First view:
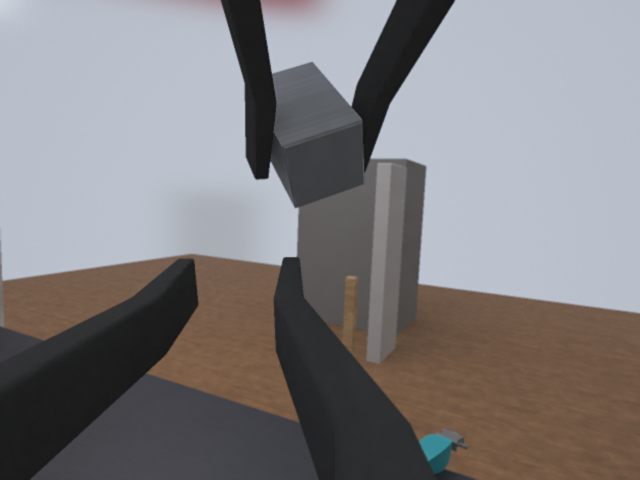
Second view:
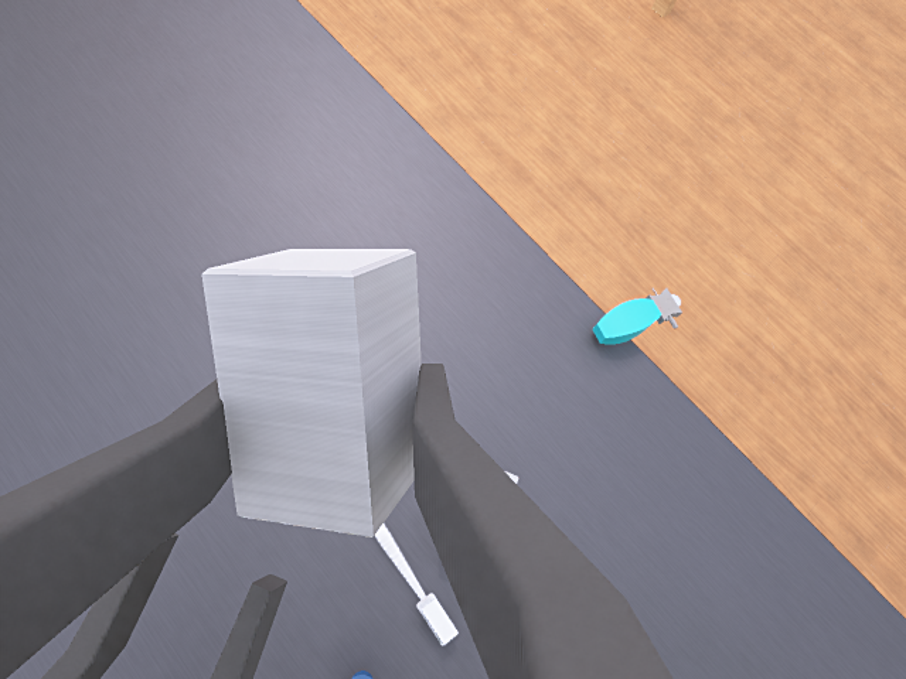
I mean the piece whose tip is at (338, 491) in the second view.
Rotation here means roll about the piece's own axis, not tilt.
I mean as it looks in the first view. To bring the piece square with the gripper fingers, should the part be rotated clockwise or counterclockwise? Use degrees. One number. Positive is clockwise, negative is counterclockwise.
17

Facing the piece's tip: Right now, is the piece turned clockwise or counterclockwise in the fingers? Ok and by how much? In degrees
Counterclockwise, 17°

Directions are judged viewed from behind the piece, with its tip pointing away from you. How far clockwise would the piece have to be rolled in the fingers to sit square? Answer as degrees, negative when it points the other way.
-17

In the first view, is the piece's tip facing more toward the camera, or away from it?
Toward

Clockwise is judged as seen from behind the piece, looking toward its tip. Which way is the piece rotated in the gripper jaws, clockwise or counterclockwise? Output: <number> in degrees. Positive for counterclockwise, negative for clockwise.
-17
